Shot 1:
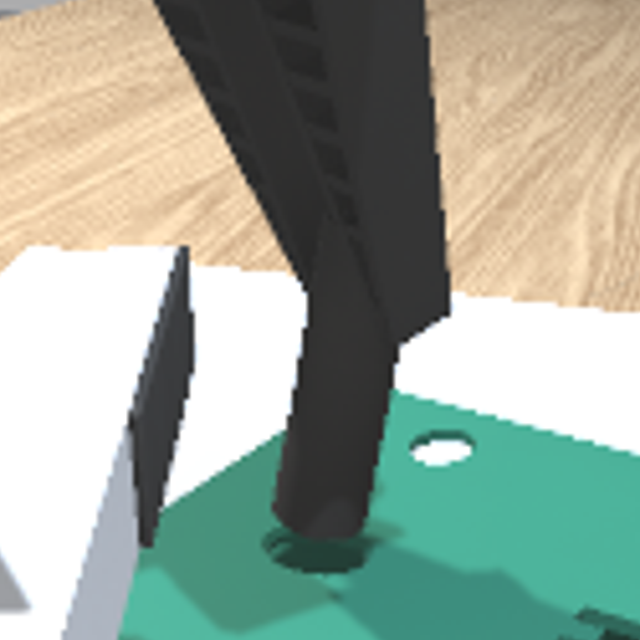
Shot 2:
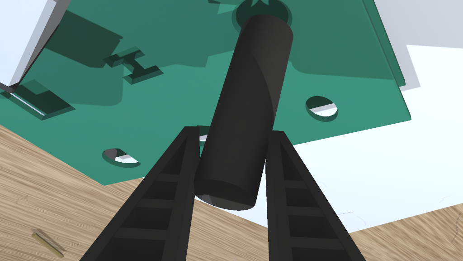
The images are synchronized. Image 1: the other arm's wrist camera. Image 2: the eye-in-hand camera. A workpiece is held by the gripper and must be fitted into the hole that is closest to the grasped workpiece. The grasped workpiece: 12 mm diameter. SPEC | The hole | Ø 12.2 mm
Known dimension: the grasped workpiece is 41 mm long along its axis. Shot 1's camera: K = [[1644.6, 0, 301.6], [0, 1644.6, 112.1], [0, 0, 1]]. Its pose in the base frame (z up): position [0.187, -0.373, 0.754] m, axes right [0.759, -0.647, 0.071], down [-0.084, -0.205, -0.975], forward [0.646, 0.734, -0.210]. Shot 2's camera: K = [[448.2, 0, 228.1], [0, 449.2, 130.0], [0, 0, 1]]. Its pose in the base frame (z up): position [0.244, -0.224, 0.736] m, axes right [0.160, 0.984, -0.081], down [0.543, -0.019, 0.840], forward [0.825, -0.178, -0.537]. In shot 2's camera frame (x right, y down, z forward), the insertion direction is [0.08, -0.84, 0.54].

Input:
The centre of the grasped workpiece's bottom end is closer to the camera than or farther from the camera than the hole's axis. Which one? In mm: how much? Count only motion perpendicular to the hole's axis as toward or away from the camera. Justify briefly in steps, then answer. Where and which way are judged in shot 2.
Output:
Shot 2: tip at (266, 34), hole at (261, 19)
Shot 1: tip at (319, 512), hole at (317, 547)
Let g be the gap along the axis, d the offset away from shot 2's camera, and s the offset to the right in shot 2
s ≈ 1.4 mm
In shot 2 it looks 3.3 mm out along the axis: 0.69 g + 0.73 d - 0.01 s = 3.3
In shot 1 it looks -0.2 mm across the axis (right is positive): 0.81 d - 0.58 s = -0.2
Solving: g = 4.0 mm, d = 0.8 mm
Final answer: farther, 0.8 mm

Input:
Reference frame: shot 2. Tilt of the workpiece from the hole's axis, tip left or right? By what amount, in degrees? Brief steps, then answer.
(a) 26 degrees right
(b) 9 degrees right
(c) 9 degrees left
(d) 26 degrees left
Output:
Tip at (266, 34)
30 mm back along its center line: (236, 145)
If it were straight, that would be at (261, 148)
The difference has a component of 24.9 px left
At about 5.23 px/mm, that's 24.9 / 5.23 = 4.8 mm
Its tail end leans asin(4.8 / 30) = 9° that way, so its tip points right
Final answer: b

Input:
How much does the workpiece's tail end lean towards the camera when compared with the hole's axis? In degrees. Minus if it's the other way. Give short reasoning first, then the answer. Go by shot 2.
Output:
If it were straight, the workpiece would be seen about 45° from end-on
It's seen about 46° from end-on
Its tail end leans 46 - 45 = 1° farther from the camera, so its tip points closer to the camera
Final answer: -1

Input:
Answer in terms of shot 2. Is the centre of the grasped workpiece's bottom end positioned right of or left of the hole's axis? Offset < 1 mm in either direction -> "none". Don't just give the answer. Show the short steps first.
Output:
Tip at (266, 34), hole at (261, 19)
Gap along the axis ≈ 3.9 mm
Pushed straight in, it lands at (267, 22)
Its miss has a component of 6.0 px right
Scale that way ≈ 4.34 px/mm
Offset = 6.0 / 4.34 = 1.4 mm
Final answer: right
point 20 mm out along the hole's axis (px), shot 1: (329, 396)
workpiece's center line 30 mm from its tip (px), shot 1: (359, 298)
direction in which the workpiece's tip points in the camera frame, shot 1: [-0.16, 0.93, 0.34]
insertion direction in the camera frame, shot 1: [-0.07, 0.98, 0.21]
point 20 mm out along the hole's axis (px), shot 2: (257, 88)
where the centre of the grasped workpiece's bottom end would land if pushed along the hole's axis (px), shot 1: (316, 541)
